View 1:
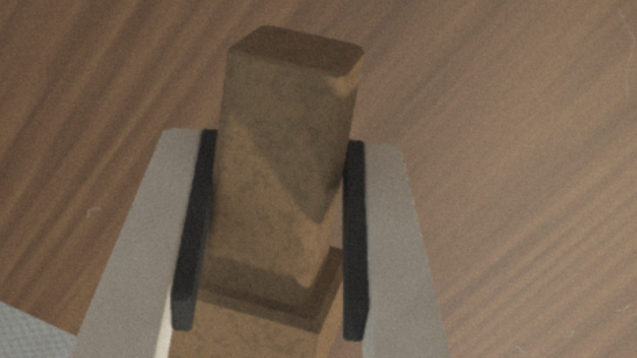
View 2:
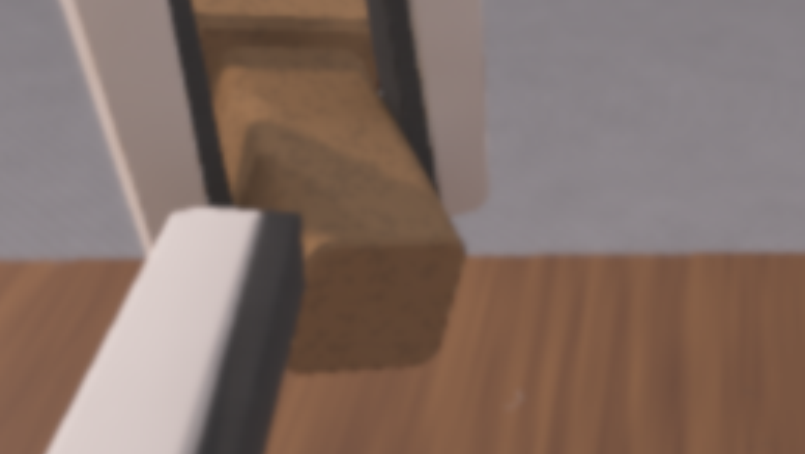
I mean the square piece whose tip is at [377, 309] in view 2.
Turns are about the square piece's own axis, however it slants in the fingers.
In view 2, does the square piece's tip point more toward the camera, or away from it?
toward
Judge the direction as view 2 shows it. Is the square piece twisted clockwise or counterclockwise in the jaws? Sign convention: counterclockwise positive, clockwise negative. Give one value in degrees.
-14.8
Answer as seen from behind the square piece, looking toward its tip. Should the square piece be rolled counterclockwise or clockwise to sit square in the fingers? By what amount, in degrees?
clockwise, 14.8 degrees
